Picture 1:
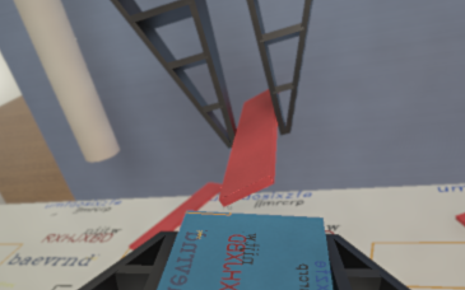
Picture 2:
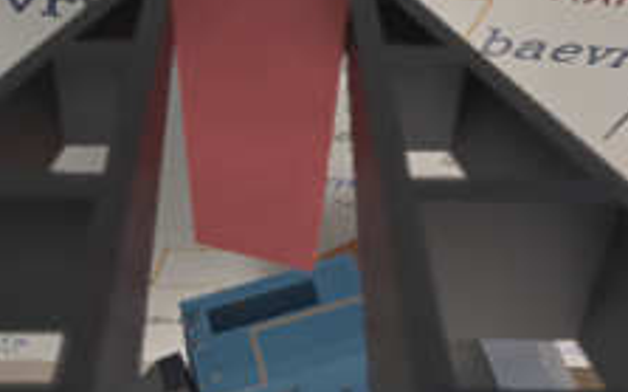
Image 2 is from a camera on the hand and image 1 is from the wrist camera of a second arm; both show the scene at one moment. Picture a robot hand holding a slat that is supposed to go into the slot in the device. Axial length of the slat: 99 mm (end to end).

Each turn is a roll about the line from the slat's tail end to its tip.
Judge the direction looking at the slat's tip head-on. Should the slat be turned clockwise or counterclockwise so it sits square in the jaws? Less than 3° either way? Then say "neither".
Clockwise

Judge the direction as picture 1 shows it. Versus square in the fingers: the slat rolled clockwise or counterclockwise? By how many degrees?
Counterclockwise, 14°

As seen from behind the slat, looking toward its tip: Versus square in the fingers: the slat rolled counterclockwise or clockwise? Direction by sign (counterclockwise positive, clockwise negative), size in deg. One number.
-14
